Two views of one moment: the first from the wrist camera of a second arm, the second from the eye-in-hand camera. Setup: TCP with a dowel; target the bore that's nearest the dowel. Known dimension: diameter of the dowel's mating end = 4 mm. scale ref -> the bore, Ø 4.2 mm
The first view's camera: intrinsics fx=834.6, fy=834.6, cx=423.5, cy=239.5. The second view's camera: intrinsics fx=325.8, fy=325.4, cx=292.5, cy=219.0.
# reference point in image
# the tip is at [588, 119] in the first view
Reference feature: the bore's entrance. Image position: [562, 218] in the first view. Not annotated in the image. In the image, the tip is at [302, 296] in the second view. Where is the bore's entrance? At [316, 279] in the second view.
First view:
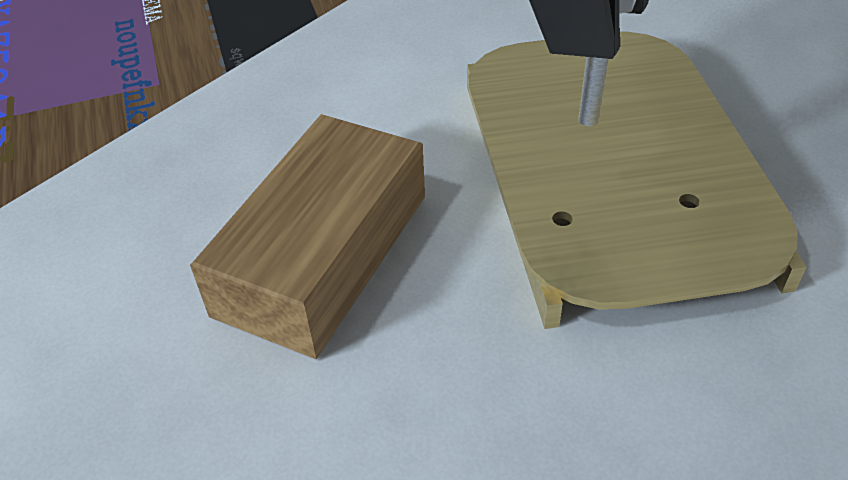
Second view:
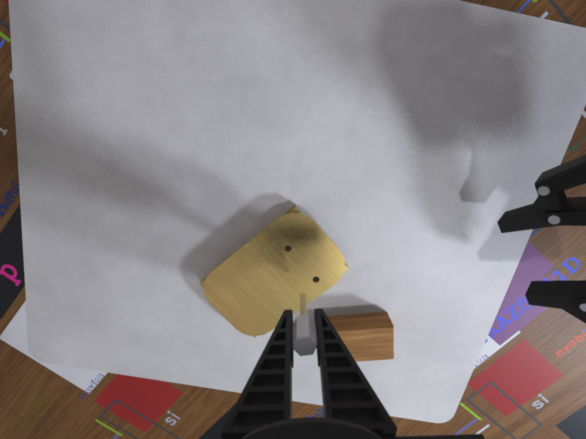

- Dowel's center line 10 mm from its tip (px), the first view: [594, 77]
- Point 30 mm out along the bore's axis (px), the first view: [577, 102]
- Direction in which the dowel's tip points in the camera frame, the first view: [0.03, 0.68, 0.73]
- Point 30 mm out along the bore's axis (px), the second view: [319, 305]
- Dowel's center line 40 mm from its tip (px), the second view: [304, 341]
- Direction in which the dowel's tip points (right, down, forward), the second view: [0.01, -0.29, 0.96]
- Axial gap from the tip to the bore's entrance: 19.6 mm
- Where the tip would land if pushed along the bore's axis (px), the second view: [302, 279]
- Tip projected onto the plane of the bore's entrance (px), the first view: [578, 192]
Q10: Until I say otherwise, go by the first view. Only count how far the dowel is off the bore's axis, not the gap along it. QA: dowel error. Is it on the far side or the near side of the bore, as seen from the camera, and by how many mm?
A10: Far side, 8.4 mm
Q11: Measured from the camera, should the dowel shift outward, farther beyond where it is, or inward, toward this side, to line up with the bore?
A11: Inward
